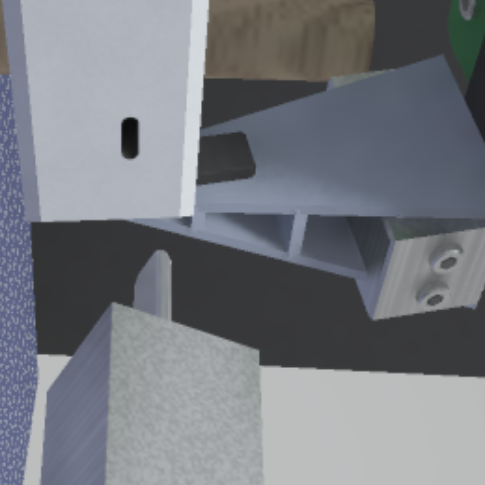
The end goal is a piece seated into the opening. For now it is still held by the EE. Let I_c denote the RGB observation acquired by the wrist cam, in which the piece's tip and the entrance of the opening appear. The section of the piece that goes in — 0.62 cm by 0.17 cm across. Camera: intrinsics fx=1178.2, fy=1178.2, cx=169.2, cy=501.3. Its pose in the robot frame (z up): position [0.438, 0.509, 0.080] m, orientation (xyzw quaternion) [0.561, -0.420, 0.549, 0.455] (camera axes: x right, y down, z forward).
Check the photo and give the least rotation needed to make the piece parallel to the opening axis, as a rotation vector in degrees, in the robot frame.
[1, 5, 1]

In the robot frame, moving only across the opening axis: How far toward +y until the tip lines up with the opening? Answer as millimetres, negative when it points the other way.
-6

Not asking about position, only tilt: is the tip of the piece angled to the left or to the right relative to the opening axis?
right

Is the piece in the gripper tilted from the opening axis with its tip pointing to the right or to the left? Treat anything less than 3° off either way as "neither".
right

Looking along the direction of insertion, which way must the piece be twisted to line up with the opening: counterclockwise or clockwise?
counterclockwise

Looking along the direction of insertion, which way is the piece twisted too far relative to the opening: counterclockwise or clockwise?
clockwise

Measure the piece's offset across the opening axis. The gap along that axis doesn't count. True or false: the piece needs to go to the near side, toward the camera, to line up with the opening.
False

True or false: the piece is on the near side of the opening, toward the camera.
True

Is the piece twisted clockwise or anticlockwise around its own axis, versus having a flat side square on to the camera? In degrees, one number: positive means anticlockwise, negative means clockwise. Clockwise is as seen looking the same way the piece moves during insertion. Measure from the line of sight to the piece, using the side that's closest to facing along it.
-26

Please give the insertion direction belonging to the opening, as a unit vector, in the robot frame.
[0.96, -0.26, -0.11]
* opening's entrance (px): [130, 138]
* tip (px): [152, 265]
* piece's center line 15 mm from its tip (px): [150, 386]
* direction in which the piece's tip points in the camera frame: [0.01, -0.87, 0.50]
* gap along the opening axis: 24 mm
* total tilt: 5°
